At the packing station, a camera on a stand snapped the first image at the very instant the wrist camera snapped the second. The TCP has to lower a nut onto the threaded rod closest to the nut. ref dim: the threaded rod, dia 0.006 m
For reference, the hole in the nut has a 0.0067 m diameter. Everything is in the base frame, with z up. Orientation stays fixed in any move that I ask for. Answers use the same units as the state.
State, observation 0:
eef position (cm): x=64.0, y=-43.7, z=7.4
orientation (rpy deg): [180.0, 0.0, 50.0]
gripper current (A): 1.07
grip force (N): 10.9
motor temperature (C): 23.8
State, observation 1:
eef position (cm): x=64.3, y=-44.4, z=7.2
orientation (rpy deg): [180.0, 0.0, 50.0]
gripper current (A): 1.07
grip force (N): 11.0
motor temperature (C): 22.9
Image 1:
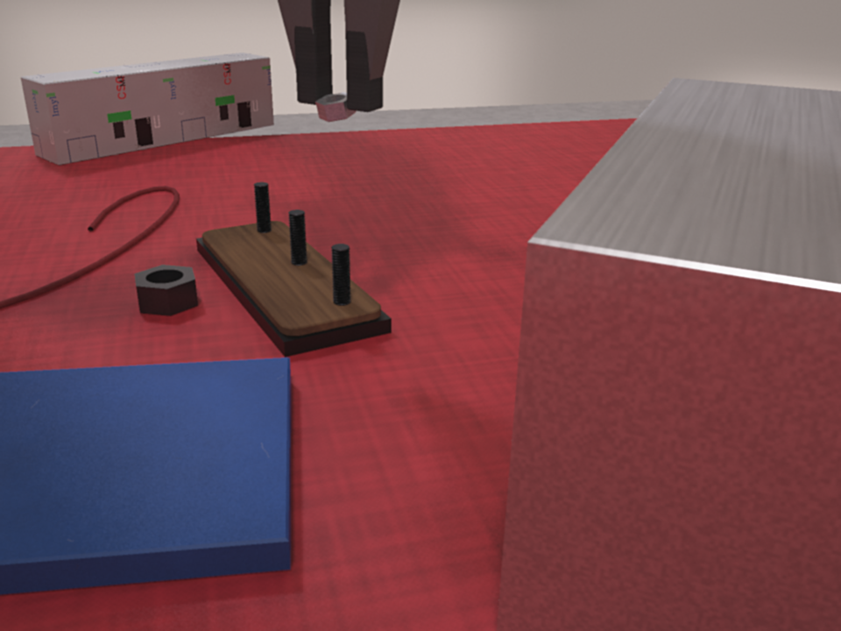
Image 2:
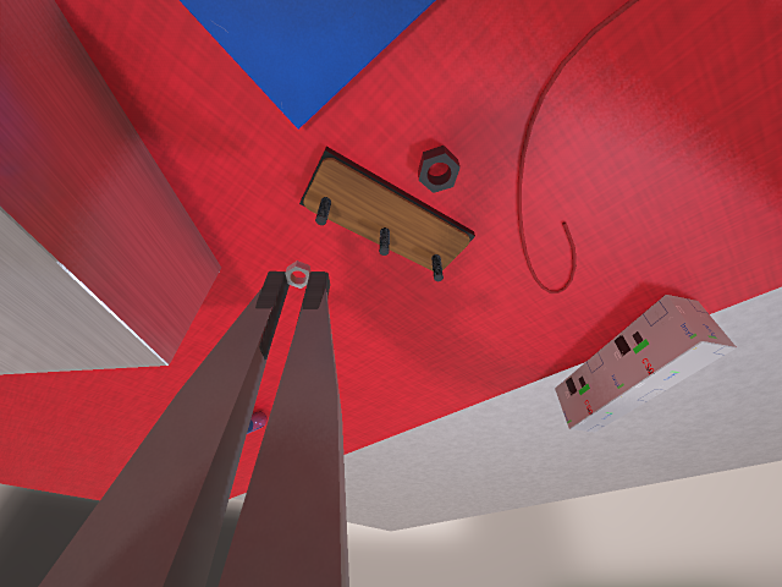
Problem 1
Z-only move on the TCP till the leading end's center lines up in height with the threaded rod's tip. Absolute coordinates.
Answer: x=64.3, y=-44.4, z=3.0
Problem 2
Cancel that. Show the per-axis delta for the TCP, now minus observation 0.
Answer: x=0.3, y=-0.7, z=-0.2
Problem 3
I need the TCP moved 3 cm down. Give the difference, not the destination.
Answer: x=0.0, y=0.0, z=-3.0
